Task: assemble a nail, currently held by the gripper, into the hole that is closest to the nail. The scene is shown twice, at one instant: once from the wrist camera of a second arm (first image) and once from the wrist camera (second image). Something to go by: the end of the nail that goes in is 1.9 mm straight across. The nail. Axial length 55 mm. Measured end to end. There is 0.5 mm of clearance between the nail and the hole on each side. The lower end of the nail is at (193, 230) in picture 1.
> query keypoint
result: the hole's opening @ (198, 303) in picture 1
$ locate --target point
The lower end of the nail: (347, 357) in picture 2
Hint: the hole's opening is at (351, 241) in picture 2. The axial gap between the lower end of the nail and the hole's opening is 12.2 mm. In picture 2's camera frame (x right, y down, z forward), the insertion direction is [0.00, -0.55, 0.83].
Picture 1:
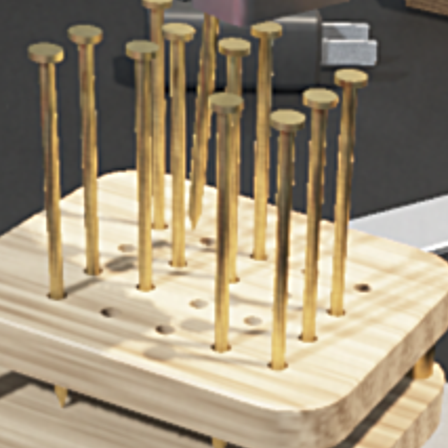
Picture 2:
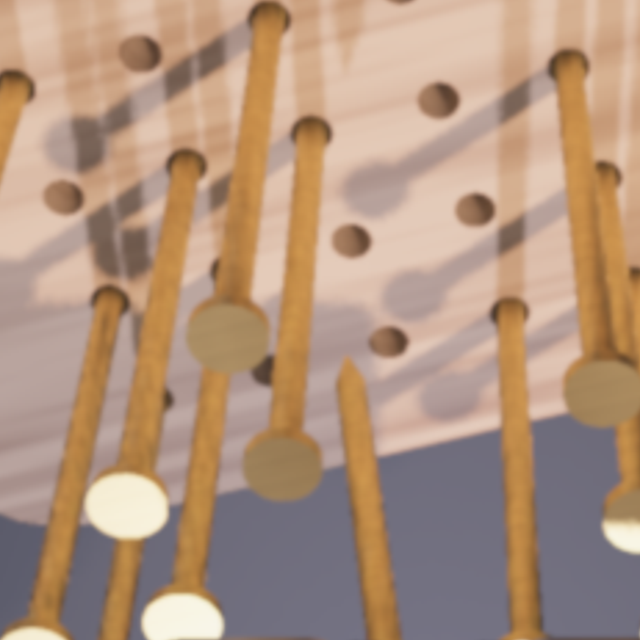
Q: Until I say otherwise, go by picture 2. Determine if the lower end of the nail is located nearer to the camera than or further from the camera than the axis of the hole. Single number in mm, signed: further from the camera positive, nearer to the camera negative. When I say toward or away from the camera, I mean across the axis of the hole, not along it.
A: 1.2
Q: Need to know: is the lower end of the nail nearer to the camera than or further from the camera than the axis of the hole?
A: further
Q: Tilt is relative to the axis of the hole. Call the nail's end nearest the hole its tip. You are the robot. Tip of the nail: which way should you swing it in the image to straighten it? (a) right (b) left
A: a
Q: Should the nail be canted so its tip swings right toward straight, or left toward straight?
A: Right
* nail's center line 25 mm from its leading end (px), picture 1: (207, 65)
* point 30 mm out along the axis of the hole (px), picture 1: (200, 107)
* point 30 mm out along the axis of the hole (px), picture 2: (336, 518)
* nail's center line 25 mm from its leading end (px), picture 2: (381, 617)
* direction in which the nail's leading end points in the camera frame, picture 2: [-0.10, -0.55, 0.83]
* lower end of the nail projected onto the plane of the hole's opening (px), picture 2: (352, 255)
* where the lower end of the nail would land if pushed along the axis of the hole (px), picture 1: (192, 306)
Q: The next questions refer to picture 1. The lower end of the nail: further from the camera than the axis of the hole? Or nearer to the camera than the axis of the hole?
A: nearer
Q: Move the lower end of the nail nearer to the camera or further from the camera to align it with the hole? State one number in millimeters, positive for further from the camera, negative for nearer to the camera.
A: 0.8
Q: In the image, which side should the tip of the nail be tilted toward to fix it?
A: Right
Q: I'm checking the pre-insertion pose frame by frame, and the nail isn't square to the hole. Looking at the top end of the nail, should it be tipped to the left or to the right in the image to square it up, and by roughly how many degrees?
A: To the left, about 3.9°
